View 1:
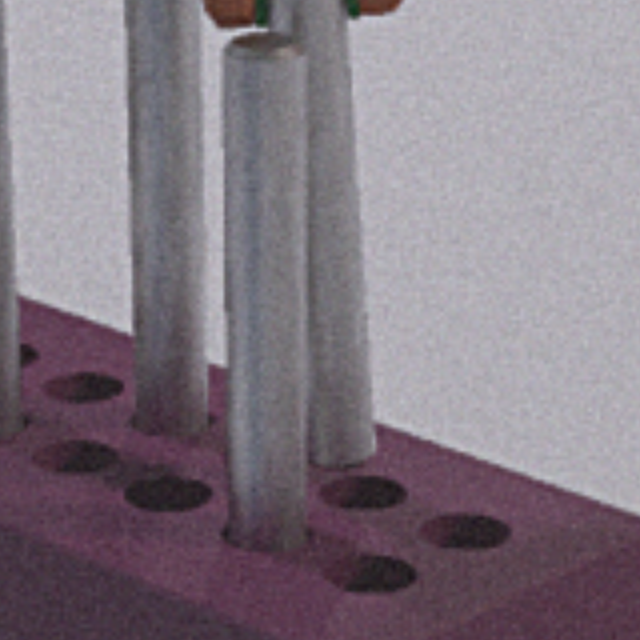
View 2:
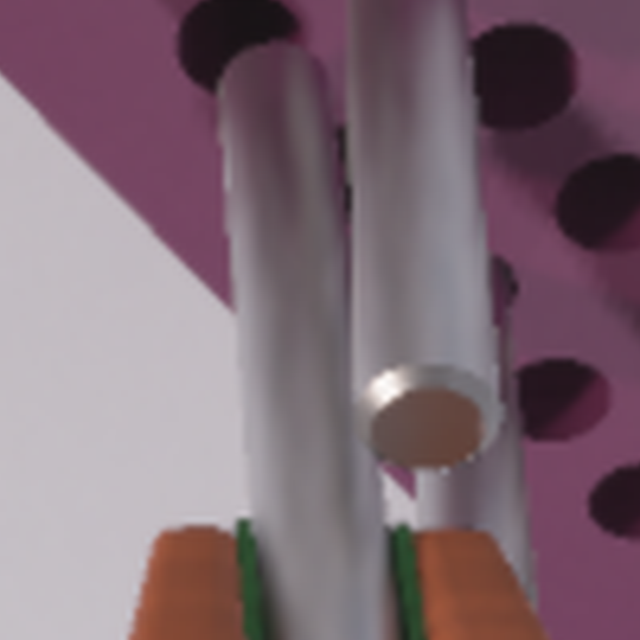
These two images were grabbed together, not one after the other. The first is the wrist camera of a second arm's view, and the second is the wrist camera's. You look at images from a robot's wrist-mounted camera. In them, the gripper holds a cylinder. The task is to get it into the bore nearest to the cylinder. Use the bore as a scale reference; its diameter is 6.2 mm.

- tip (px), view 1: x=338, y=458
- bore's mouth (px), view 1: x=362, y=492
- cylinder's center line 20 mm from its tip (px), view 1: x=318, y=179
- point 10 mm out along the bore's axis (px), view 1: x=364, y=356
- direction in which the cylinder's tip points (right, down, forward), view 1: [0.07, 0.88, 0.47]
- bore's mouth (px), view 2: x=239, y=45
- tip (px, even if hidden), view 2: x=273, y=83
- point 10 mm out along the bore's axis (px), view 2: x=234, y=168
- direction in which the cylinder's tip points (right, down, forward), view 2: [0.00, -0.71, 0.71]
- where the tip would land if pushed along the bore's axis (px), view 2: x=274, y=53
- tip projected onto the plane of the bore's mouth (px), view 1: x=337, y=491

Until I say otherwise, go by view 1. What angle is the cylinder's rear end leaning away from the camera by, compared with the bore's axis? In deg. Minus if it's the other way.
-1

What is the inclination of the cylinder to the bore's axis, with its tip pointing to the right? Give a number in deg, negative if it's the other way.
+4

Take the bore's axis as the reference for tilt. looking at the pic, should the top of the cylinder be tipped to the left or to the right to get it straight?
right

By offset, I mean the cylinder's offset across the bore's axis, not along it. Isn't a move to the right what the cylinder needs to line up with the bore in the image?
Yes
